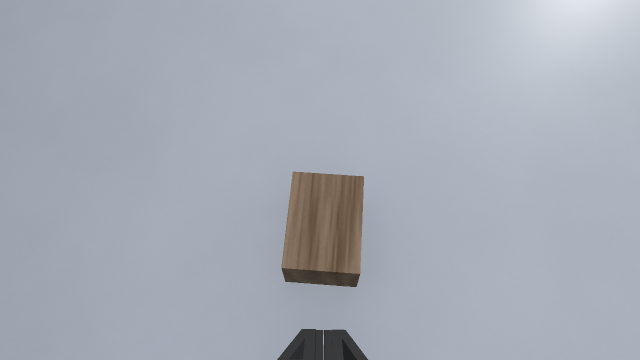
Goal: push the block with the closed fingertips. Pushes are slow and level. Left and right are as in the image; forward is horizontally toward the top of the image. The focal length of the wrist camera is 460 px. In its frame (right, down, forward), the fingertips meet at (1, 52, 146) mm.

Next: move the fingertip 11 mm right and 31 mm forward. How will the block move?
It slides, and turns counterclockwise by about 20° (seen from above).

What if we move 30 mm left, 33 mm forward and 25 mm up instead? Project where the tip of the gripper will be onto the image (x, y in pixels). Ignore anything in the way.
(224, 216)

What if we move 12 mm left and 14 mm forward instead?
(286, 299)

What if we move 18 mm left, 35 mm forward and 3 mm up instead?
(269, 233)

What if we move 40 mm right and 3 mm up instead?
(451, 341)
